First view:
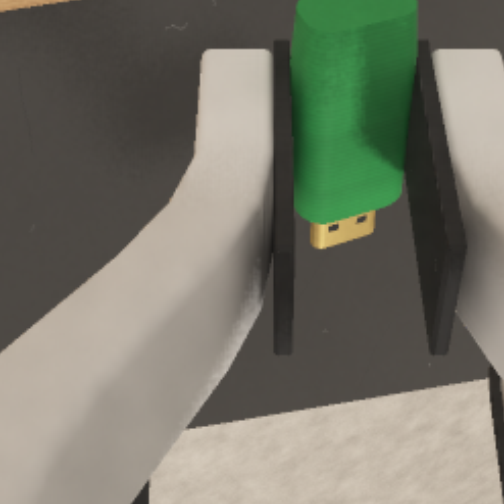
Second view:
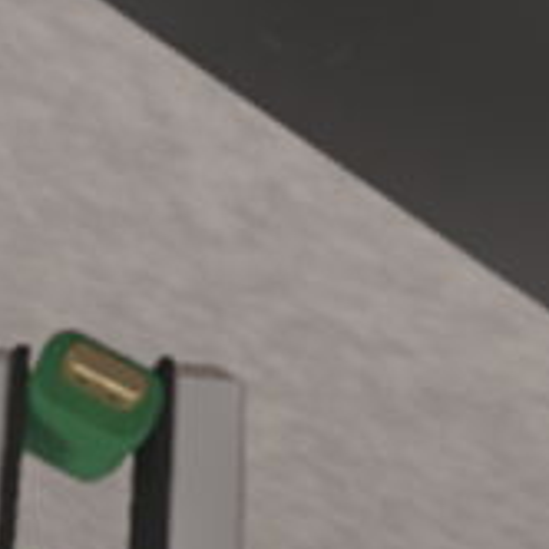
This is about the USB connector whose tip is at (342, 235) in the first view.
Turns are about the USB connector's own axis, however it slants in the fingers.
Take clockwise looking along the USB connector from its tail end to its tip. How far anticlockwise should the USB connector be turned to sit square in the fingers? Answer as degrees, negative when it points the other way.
-22
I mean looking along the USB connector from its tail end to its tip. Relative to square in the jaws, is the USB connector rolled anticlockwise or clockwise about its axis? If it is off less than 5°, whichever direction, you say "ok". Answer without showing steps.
Anticlockwise
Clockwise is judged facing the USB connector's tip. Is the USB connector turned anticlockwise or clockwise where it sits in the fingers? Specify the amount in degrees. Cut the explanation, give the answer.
22° clockwise
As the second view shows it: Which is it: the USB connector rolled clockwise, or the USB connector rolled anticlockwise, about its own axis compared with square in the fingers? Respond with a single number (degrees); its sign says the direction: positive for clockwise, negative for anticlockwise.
+22
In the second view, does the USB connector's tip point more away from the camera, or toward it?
Toward
